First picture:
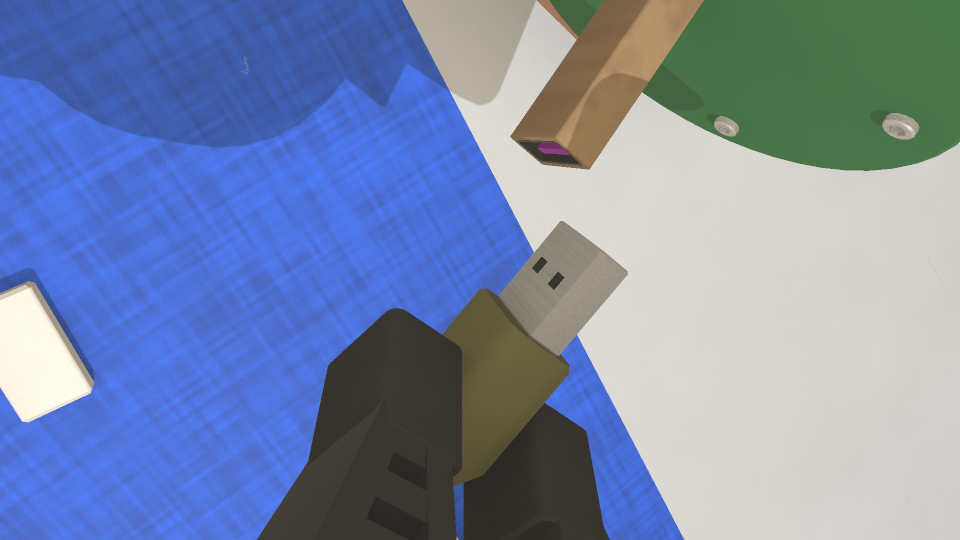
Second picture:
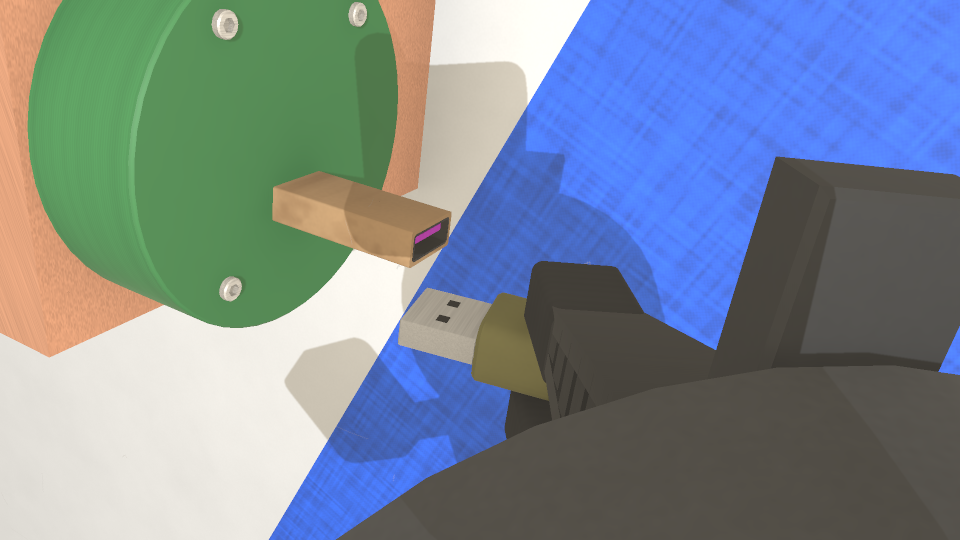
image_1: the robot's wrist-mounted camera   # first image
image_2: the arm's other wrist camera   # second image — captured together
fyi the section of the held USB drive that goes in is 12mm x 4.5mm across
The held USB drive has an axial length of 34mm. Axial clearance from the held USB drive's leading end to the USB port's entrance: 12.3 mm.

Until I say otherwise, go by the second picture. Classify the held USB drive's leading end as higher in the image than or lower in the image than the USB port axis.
Lower
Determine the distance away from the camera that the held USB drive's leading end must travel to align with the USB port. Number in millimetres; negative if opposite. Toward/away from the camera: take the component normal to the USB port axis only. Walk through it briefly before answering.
The second picture: tip at (412, 314), USB port at (431, 239)
The first picture: tip at (593, 244), USB port at (548, 152)
Let g be the gap along the axis, d the offset away from the second picture's camera, and s the offset downward in the second picture
s ≈ 13.4 mm
In the second picture it looks 0.9 mm out along the axis: 0.9 g + 0.43 d - 0.02 s = 0.9
In the first picture it looks 10.1 mm across the axis (right is positive): -0.8 d - 0.6 s = 10.1
Solving: g = 12.1 mm, d = -22.7 mm
Final answer: 22.7
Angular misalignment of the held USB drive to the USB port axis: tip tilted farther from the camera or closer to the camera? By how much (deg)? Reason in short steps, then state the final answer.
Tip at (412, 314)
10 mm back along its center line: (473, 330)
If it were straight, that would be at (468, 335)
The difference has a component of 4.0 px farther from the camera
At about 2.3 px/mm, that's 4.0 / 2.3 = 1.7 mm
Its back end leans asin(1.7 / 10) = 10° that way, so its tip points closer to the camera
Final answer: Closer, 10 degrees
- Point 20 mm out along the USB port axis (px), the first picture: (471, 264)
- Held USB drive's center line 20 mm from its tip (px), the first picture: (481, 378)
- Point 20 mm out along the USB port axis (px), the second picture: (525, 270)
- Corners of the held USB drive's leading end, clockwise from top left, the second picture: (426, 286), (423, 310), (396, 345), (399, 319)
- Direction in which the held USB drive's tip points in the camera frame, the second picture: [-0.95, -0.23, 0.19]
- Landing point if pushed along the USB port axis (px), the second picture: (348, 290)
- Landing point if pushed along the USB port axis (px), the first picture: (652, 156)
